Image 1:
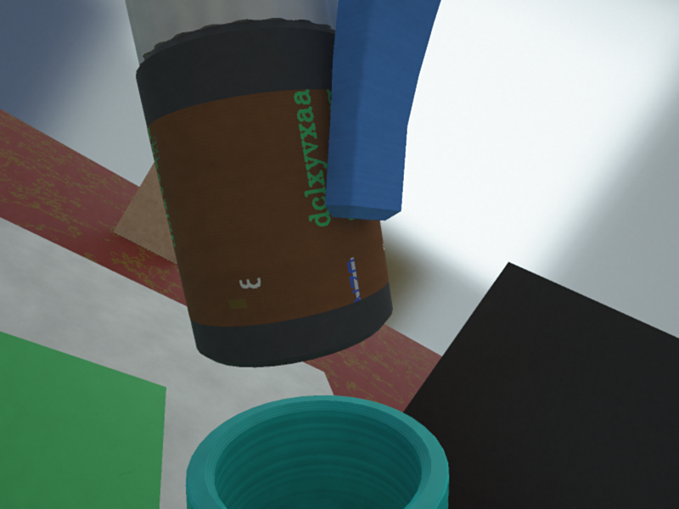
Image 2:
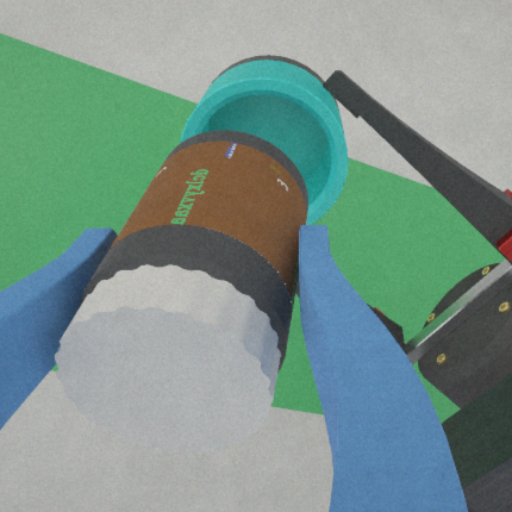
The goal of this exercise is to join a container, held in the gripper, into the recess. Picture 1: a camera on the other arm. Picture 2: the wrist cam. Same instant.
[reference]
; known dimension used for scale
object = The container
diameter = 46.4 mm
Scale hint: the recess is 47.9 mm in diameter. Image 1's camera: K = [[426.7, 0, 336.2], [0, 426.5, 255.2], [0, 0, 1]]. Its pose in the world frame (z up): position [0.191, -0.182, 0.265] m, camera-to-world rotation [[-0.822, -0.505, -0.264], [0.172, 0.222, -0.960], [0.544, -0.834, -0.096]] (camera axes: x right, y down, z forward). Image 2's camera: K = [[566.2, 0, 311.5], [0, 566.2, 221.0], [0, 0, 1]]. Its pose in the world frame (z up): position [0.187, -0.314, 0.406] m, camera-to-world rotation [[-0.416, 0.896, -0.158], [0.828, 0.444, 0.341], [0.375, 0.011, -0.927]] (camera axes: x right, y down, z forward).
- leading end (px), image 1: (297, 328)
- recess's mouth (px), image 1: (318, 451)
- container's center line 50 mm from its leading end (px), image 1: (258, 115)
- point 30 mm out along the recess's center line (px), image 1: (317, 328)
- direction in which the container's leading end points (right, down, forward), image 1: [0.16, 0.97, 0.15]
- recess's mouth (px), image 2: (264, 163)
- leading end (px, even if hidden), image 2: (234, 196)
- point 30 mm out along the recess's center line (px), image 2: (257, 198)
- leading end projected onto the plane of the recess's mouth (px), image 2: (243, 163)
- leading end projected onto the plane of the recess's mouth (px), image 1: (299, 439)
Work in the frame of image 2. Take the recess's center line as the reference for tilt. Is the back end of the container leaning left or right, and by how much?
Left, 3°
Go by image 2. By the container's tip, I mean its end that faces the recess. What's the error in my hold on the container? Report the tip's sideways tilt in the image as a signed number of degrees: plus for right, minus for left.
3°
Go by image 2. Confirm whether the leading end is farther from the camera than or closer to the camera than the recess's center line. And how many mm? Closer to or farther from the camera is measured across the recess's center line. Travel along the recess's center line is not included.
farther, 2 mm
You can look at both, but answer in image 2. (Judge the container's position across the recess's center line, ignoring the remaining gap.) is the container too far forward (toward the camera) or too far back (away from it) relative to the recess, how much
too far back, 2 mm
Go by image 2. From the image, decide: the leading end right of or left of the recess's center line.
left
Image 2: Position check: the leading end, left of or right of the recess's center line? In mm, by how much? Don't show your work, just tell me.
left, 7 mm
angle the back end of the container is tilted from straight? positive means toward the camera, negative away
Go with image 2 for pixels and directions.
-9°
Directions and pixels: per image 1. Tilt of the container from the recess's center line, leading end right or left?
right
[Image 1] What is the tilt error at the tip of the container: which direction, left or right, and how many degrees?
Right, 9°
